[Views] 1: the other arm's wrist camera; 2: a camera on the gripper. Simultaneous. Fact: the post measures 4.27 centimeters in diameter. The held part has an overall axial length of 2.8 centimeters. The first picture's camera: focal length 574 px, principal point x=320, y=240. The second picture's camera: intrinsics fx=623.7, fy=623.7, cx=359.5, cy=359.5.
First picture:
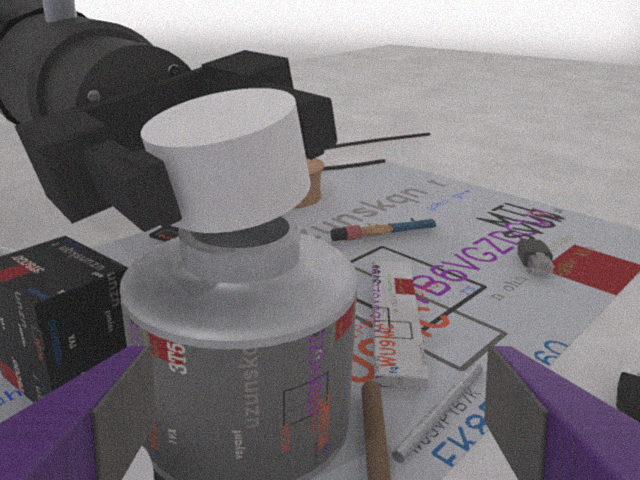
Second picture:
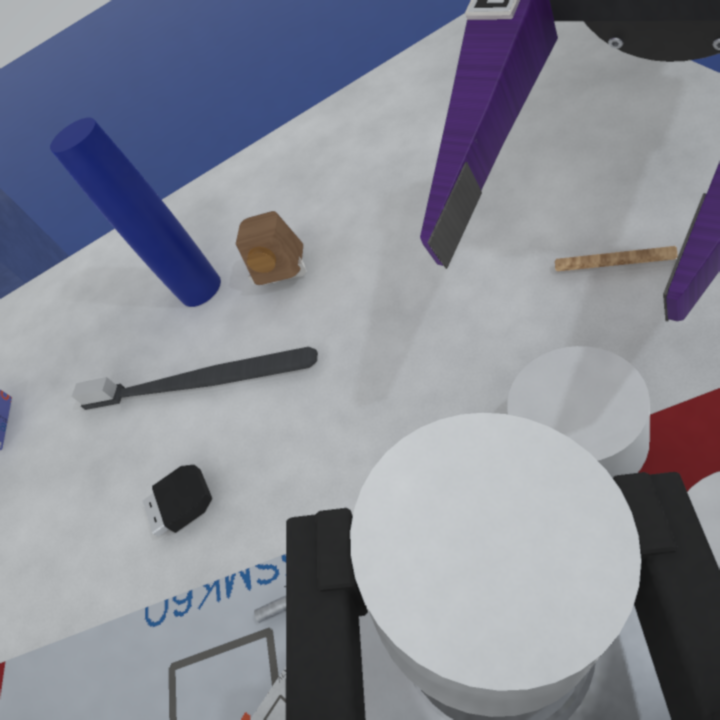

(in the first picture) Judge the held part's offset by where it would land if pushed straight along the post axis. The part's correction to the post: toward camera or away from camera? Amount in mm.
Away from camera, 5.1 mm.
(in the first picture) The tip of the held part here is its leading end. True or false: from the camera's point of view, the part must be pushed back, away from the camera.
True
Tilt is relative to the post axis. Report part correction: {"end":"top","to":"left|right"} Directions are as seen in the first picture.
{"end":"top","to":"right"}
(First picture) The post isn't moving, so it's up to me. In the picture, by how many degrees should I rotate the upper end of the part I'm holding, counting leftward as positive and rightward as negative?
-11°
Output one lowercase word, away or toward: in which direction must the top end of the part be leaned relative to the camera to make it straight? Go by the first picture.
away
